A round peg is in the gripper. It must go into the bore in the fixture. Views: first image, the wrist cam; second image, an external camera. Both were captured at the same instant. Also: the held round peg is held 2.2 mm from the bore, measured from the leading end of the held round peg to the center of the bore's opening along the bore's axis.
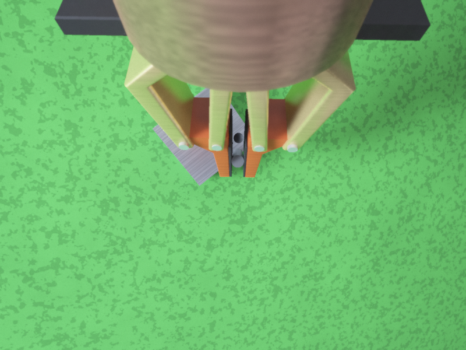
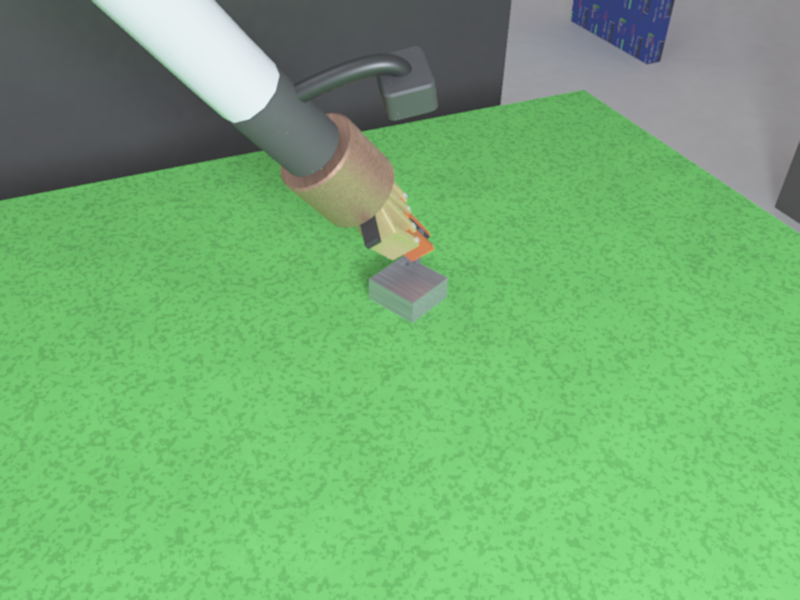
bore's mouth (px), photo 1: (238, 137)
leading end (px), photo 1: (237, 153)
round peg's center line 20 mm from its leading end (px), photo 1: (237, 156)
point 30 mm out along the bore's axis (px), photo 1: (252, 141)
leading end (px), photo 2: (416, 261)
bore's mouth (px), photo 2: (405, 263)
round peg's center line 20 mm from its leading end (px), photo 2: (418, 246)
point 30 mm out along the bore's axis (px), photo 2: (406, 235)
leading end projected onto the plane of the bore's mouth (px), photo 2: (416, 263)
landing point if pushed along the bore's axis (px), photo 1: (237, 152)
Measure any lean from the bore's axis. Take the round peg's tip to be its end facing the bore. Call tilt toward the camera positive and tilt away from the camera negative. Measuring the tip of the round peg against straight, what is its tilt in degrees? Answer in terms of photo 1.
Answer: -15°
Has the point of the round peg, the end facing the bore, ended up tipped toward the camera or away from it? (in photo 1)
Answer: Away from it
